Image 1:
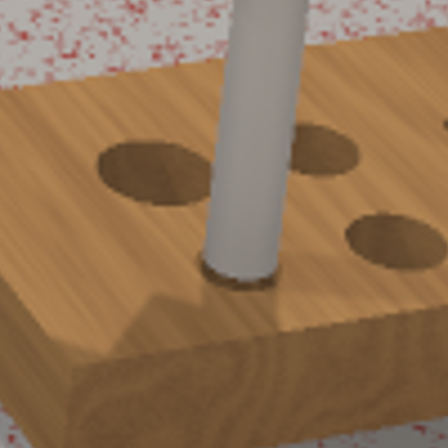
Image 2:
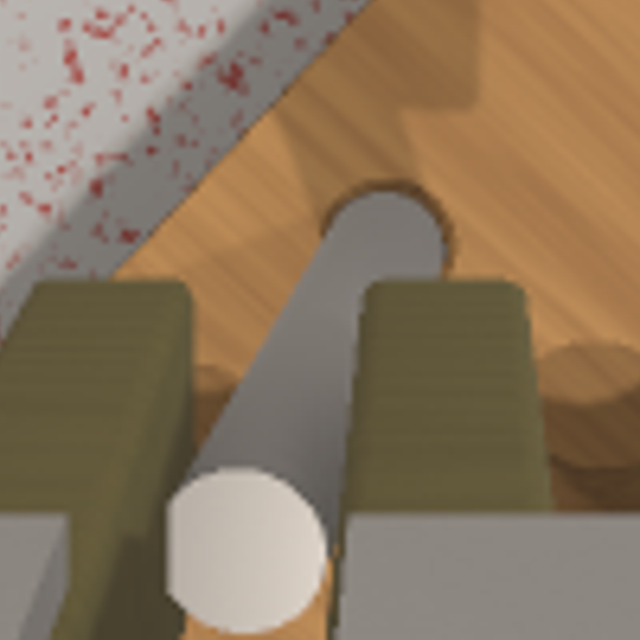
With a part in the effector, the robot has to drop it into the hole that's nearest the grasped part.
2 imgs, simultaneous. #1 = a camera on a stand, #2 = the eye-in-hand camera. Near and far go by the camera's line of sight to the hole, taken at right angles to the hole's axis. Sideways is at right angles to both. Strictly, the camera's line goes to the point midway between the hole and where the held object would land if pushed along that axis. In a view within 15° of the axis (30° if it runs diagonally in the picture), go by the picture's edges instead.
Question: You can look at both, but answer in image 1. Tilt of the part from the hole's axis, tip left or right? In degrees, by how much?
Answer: 0.0°

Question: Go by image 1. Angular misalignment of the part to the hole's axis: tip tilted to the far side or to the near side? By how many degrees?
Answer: 0.0°
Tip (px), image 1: [240, 259]
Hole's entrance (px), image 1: [238, 267]
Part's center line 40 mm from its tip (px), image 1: [268, 20]
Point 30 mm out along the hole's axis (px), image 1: [260, 89]
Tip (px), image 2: [385, 249]
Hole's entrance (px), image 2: [387, 245]
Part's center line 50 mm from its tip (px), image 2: [305, 416]
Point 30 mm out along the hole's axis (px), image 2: [344, 335]
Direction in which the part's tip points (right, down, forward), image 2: [0.09, -0.17, 0.98]
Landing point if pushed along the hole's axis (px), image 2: [387, 245]
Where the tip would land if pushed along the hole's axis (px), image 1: [239, 267]
